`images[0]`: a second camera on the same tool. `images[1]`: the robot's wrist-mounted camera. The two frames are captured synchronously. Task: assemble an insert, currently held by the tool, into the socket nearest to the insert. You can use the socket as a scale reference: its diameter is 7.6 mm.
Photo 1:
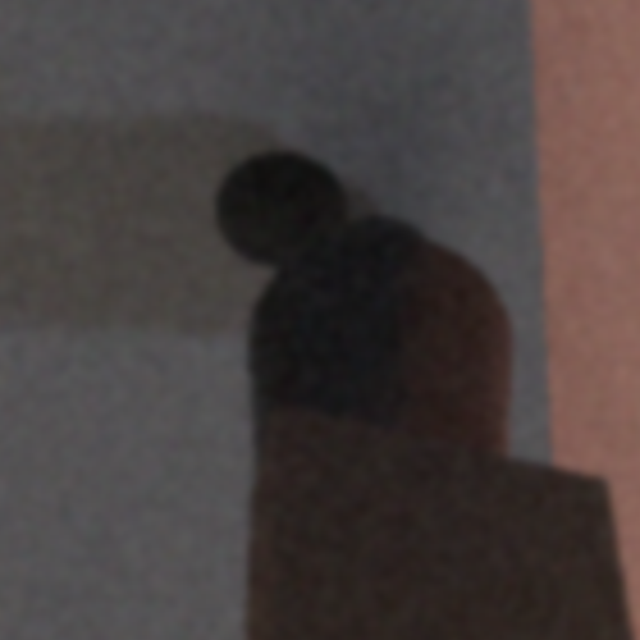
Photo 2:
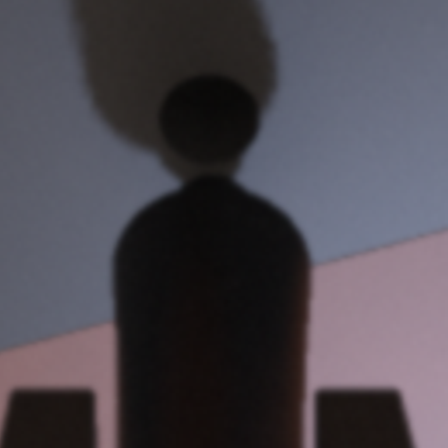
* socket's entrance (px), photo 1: (281, 210)
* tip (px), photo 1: (379, 254)
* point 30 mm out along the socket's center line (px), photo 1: (271, 506)
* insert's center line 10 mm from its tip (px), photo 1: (379, 348)
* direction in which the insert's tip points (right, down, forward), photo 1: [0.05, -0.37, 0.93]
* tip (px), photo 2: (212, 204)
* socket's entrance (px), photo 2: (209, 119)
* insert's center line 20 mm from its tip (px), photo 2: (211, 350)
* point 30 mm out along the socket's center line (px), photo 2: (213, 337)
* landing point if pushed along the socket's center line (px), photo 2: (211, 186)
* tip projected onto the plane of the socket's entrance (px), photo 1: (378, 230)

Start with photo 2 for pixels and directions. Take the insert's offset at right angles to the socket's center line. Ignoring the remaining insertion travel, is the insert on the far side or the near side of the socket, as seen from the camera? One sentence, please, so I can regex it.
It is on the far side.

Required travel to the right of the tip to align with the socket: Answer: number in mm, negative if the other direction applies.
-0.1

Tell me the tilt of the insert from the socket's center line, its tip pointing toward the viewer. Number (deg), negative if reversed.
-0.1

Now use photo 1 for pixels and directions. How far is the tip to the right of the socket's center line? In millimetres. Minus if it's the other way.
5.5

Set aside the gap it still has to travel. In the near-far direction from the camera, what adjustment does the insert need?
Move it nearer the camera.

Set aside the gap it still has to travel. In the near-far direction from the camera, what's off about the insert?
It's too far from the camera.
